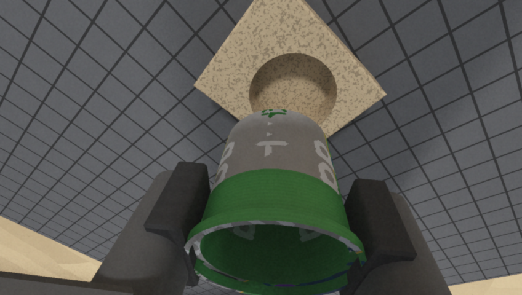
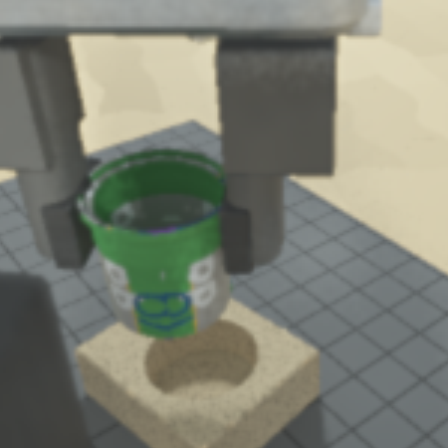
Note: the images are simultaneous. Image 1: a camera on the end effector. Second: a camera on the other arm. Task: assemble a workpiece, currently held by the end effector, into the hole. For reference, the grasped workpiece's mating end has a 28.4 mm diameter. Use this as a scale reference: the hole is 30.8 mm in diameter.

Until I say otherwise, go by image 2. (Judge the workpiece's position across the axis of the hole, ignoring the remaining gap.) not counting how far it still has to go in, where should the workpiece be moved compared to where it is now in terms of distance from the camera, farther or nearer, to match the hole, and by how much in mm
farther, 3.4 mm
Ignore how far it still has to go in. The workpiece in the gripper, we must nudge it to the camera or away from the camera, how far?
Away from the camera, 3.4 mm.
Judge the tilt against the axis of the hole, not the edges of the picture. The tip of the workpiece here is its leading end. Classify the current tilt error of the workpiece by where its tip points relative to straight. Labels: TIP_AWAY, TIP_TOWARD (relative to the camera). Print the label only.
TIP_AWAY
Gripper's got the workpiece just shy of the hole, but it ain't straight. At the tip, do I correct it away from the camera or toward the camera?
Toward
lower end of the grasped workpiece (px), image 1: [276, 151]
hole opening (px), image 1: [292, 97]
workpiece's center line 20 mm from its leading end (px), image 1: [274, 212]
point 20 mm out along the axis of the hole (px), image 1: [292, 129]
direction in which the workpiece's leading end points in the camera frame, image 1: [0.07, -0.67, 0.74]
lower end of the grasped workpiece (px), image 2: [172, 295]
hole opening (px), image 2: [201, 355]
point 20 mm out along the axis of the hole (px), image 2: [194, 299]
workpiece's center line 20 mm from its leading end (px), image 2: [162, 230]
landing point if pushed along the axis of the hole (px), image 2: [183, 368]
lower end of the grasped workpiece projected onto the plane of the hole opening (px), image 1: [279, 108]
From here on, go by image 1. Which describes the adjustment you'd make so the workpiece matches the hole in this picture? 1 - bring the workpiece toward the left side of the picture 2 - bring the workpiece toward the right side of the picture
2
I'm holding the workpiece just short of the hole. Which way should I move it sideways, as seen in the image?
Right.
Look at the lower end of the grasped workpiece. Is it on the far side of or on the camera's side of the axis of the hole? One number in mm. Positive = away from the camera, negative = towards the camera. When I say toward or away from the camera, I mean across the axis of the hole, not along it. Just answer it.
4.4
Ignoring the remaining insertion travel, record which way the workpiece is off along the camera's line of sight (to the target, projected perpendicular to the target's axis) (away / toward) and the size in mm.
Away, 4.4 mm
